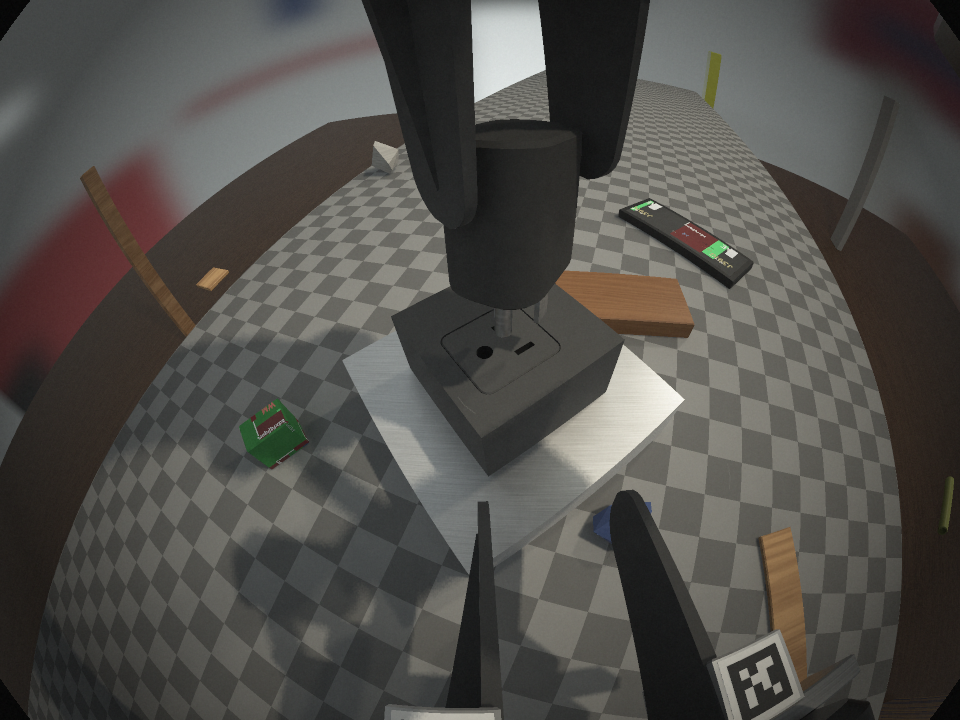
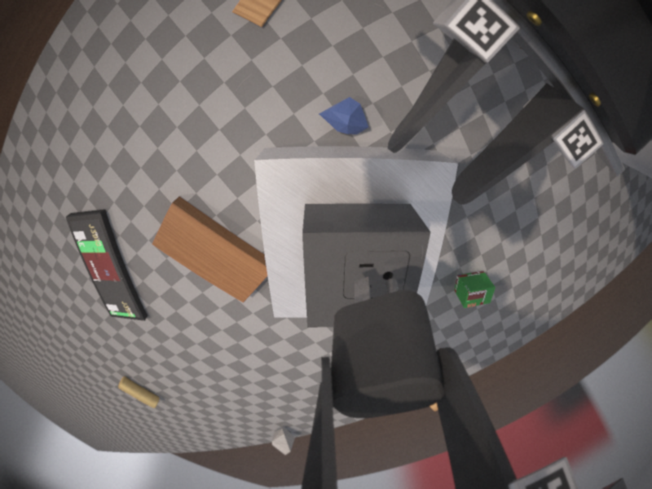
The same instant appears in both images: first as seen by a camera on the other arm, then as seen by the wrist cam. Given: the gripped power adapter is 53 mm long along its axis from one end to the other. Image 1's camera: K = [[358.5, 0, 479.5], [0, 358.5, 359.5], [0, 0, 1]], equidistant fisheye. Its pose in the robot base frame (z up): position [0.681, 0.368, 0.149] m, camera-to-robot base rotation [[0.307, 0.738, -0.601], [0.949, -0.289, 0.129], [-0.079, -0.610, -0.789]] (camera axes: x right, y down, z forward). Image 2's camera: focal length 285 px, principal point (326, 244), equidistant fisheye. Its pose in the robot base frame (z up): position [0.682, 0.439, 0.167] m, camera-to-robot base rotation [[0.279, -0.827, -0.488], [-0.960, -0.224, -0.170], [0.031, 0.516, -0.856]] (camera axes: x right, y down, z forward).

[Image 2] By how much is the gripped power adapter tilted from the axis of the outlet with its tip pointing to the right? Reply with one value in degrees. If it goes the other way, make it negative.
7.1
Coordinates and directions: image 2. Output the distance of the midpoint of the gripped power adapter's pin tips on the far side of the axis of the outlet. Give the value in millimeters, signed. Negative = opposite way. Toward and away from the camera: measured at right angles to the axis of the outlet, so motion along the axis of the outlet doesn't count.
-5.0
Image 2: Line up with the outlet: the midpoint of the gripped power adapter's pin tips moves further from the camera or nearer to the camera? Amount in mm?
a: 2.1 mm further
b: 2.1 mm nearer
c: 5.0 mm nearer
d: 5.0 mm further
d
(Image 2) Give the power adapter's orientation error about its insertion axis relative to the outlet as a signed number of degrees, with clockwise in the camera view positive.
-26.1°
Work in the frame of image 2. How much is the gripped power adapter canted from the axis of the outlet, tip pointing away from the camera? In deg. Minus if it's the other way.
-2.5
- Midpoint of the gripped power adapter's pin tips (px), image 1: (512, 321)
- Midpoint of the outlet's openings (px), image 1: (499, 343)
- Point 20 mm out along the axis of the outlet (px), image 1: (497, 297)
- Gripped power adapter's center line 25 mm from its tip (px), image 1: (514, 242)
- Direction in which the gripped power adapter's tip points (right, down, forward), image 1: [0.04, 0.70, 0.71]
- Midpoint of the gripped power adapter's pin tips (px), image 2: (378, 286)
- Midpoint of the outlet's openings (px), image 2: (375, 276)
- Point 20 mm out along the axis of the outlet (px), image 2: (383, 304)
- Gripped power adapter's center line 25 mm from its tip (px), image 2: (382, 332)
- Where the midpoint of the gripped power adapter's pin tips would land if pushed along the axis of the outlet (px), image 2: (373, 268)
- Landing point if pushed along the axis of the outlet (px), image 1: (513, 350)
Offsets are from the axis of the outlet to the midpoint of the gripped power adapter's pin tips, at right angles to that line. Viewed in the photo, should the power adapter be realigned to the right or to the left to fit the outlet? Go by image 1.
Left
